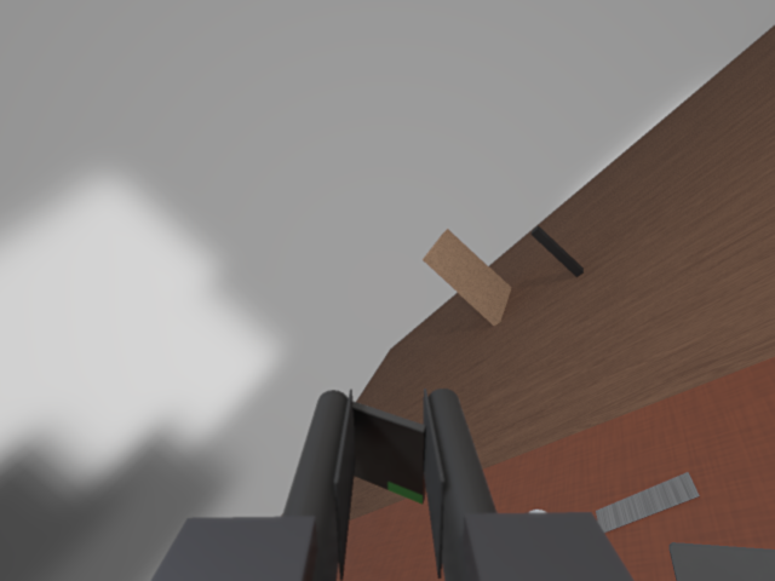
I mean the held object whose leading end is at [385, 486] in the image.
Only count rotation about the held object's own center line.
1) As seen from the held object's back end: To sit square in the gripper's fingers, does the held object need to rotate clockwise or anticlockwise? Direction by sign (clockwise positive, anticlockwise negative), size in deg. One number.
-25
